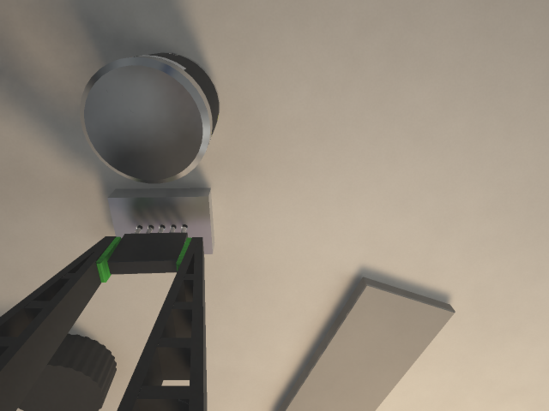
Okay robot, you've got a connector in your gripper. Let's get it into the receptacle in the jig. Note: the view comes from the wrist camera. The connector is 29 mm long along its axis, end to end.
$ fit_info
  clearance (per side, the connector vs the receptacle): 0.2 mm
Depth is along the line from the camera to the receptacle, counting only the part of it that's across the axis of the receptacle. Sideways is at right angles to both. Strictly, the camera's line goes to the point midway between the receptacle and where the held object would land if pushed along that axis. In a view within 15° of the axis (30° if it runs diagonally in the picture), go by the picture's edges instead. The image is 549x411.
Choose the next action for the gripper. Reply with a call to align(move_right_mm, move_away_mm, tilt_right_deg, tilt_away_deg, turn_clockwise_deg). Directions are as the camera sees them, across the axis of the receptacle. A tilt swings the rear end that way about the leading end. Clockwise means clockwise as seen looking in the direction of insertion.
align(-0.1, -0.1, 0, 0, 0)

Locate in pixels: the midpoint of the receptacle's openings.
x=162, y=227

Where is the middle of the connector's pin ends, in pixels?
x=161, y=229

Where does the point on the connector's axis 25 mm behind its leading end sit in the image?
x=147, y=260

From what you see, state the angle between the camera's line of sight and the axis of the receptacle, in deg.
32°

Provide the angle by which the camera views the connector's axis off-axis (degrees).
32°

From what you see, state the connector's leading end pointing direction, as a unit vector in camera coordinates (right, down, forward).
[-0.07, -0.43, 0.90]

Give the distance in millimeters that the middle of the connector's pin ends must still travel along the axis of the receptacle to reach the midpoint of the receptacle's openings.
1 mm

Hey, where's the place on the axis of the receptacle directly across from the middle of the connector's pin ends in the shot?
x=161, y=228

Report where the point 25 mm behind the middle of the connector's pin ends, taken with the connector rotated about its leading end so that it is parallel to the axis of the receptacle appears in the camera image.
x=147, y=260

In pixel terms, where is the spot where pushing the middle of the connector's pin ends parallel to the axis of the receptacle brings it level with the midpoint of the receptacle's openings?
x=162, y=227
